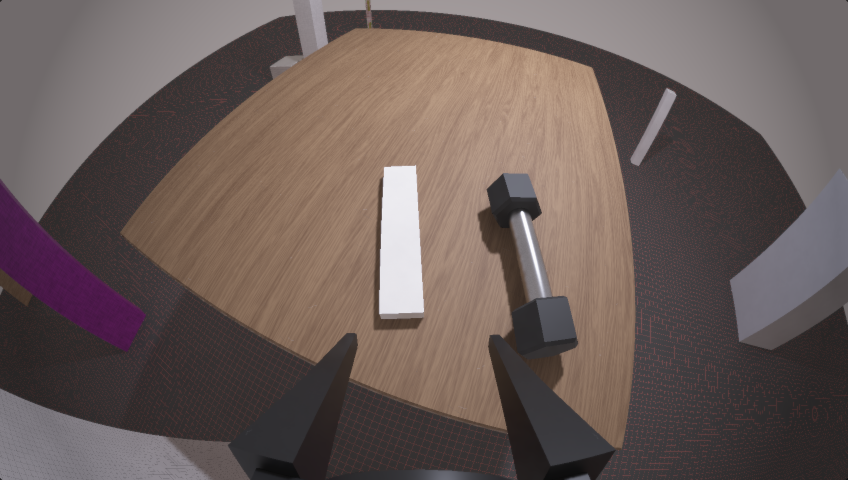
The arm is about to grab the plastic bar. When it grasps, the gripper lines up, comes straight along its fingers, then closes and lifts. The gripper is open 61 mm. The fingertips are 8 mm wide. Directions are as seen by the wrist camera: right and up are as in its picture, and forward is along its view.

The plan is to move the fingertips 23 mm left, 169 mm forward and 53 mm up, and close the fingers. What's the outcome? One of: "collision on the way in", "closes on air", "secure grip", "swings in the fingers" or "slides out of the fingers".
secure grip
